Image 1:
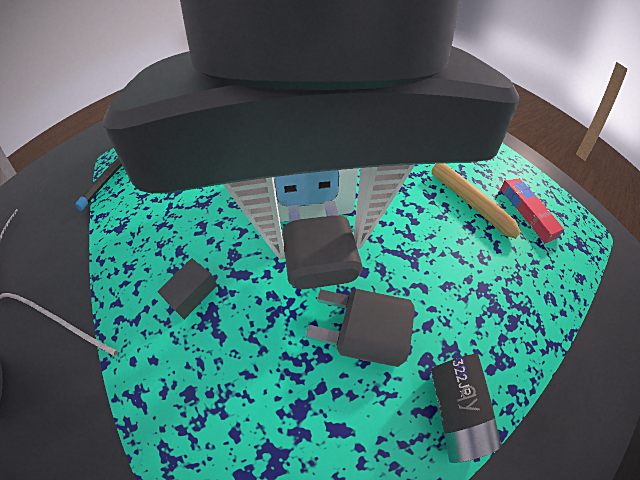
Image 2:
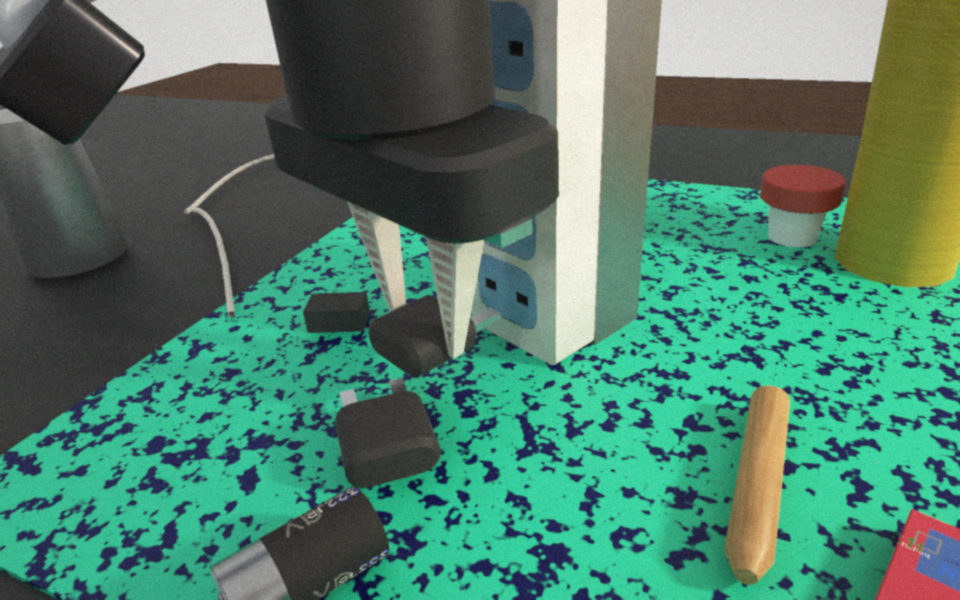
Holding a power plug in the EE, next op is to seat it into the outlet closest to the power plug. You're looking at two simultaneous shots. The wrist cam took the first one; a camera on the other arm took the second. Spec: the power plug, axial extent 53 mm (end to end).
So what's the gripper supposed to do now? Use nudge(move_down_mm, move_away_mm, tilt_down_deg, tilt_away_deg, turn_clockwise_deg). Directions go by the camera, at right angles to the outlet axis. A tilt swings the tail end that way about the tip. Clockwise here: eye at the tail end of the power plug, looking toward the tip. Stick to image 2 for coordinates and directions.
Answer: nudge(0.0, 0.0, 0, 0, 0)
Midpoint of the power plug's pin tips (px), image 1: [311, 205]
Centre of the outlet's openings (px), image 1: [307, 186]
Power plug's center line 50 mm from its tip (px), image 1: [325, 275]
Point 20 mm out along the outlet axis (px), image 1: [311, 208]
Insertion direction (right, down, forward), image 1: [-0.16, -0.76, 0.62]
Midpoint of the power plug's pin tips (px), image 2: [480, 304]
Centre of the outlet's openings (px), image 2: [506, 291]
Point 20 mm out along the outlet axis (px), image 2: [475, 307]
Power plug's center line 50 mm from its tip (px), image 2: [394, 348]
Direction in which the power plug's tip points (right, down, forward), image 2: [0.74, -0.37, 0.56]
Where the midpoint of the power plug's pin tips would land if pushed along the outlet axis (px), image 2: [506, 291]
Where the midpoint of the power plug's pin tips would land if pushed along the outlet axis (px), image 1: [307, 186]

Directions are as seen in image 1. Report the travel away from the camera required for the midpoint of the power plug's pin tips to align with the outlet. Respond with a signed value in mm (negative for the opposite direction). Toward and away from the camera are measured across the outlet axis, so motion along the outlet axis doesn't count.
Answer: 0.0
